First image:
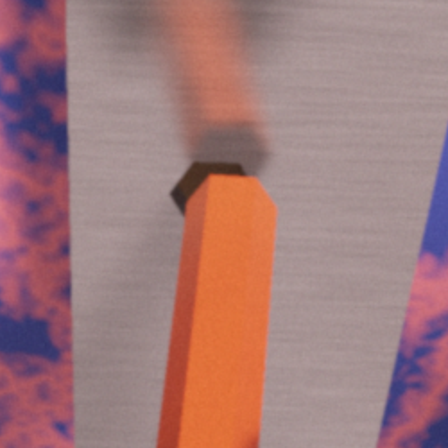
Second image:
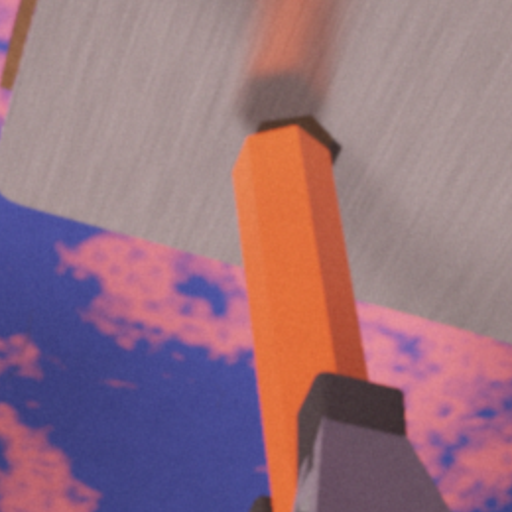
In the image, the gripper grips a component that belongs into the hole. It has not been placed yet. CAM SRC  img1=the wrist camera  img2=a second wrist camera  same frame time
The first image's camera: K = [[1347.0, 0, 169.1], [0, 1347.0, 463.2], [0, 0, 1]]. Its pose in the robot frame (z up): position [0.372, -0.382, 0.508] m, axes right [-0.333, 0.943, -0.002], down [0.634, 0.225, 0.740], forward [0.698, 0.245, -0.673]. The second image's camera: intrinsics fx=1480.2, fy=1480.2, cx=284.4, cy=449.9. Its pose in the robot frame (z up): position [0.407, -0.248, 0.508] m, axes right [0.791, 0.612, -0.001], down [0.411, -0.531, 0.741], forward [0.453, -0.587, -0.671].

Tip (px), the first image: (232, 205)
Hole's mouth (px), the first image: (214, 195)
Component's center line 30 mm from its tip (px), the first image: (214, 379)
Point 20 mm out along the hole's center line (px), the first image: (217, 288)
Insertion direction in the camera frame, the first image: [0.00, -0.74, 0.67]
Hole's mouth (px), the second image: (293, 153)
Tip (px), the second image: (280, 161)
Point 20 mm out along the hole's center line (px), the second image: (293, 256)
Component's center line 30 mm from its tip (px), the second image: (308, 352)
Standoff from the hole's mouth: 5.5 mm
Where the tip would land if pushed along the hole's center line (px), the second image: (280, 134)
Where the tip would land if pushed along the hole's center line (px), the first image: (230, 180)
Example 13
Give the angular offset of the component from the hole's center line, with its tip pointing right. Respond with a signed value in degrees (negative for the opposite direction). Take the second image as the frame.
-6
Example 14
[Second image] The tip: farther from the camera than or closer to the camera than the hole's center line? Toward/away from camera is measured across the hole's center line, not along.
Closer
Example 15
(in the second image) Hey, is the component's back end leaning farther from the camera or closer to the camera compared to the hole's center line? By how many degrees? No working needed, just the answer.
Farther, 8 degrees
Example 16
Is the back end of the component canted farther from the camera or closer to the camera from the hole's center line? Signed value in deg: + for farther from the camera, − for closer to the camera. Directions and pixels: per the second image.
8
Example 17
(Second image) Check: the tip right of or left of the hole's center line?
Left
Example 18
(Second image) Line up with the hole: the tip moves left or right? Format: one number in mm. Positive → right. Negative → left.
1.6
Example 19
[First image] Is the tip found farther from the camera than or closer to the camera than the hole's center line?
Closer
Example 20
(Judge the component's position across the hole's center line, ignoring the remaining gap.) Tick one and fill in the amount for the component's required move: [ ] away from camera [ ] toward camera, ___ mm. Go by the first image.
Away from camera, 2.3 mm
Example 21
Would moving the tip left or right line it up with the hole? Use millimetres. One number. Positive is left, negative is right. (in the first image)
2.4
